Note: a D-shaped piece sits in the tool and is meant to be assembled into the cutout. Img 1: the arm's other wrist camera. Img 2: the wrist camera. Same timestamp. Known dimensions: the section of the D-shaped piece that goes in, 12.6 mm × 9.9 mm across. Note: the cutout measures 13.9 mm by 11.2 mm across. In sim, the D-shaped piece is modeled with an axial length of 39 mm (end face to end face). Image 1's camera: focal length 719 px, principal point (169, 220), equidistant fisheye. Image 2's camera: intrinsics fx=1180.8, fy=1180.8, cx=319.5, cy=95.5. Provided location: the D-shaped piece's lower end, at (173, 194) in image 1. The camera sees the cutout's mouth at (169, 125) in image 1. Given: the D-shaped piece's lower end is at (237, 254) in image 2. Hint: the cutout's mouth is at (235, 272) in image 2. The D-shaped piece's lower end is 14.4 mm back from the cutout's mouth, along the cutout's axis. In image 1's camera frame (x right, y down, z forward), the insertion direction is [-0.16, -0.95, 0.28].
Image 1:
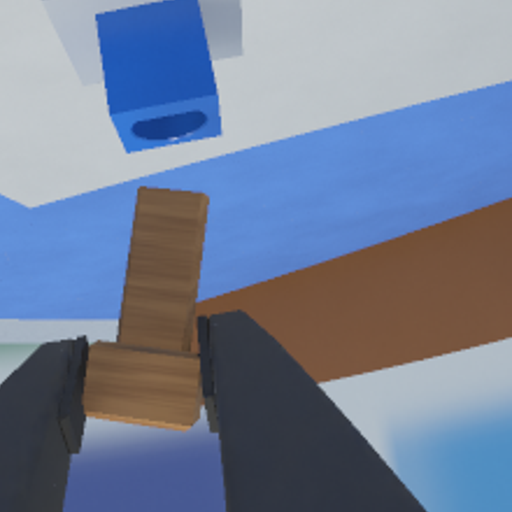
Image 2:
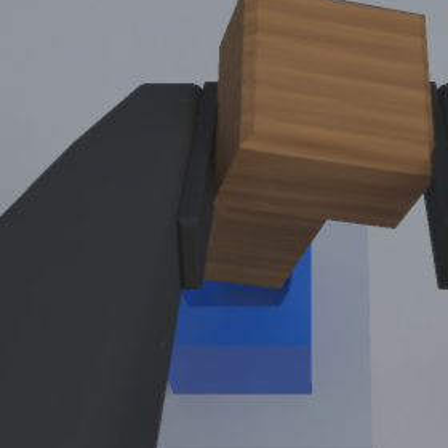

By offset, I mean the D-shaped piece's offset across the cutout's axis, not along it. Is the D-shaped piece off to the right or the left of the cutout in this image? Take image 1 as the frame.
The left
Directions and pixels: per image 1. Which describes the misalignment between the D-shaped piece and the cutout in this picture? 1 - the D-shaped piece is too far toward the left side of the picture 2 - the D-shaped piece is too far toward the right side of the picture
1
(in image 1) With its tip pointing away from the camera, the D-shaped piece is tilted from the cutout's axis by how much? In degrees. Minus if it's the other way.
-4
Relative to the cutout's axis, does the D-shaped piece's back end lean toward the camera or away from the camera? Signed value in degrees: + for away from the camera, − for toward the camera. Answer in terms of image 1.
+4
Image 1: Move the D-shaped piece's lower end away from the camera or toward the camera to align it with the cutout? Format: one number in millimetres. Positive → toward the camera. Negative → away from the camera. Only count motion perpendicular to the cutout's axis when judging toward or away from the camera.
-3.4
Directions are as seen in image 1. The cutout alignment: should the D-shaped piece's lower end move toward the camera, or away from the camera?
Away
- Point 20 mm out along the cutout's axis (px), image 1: (187, 228)
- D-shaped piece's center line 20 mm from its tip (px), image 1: (158, 308)
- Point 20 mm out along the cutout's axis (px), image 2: (224, 206)
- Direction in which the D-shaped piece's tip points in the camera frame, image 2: [-0.29, 0.52, 0.80]
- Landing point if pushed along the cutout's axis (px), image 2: (244, 298)
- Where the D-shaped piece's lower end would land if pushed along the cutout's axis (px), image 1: (160, 119)
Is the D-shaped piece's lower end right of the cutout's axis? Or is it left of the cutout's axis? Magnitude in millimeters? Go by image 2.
0.5 mm right
